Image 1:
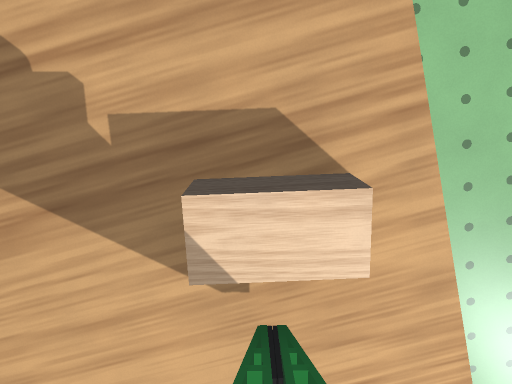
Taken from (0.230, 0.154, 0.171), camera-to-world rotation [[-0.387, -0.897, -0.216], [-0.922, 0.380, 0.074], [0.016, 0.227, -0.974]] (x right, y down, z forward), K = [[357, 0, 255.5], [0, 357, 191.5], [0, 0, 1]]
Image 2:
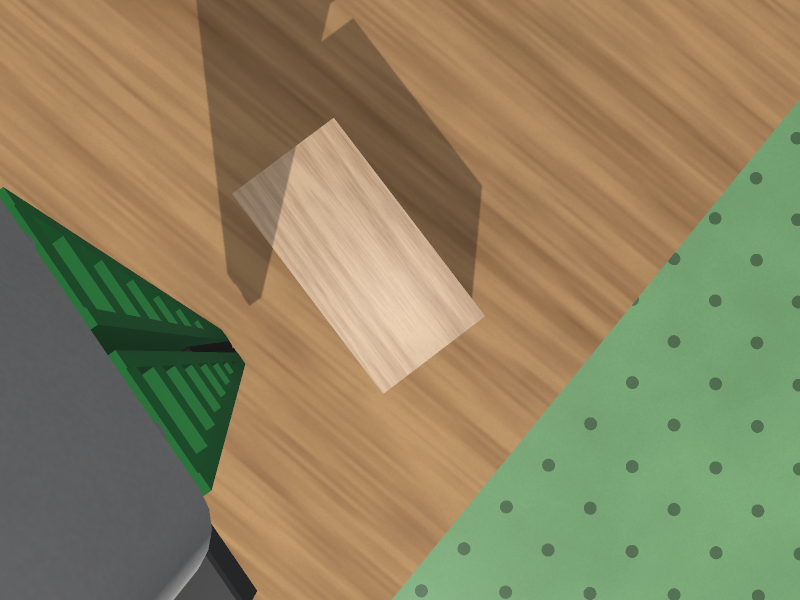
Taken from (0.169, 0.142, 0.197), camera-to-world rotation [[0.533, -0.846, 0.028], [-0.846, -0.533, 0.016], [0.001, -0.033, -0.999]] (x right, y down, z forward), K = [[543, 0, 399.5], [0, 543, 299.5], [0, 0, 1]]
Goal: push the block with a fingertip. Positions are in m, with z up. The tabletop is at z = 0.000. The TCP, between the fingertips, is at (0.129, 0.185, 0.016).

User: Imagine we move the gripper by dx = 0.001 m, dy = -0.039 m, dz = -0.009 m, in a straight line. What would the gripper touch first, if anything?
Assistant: Nothing

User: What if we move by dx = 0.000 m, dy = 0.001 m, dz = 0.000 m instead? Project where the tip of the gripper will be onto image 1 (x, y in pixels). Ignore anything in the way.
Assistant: (269, 329)

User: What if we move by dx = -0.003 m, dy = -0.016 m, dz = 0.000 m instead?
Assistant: (304, 323)
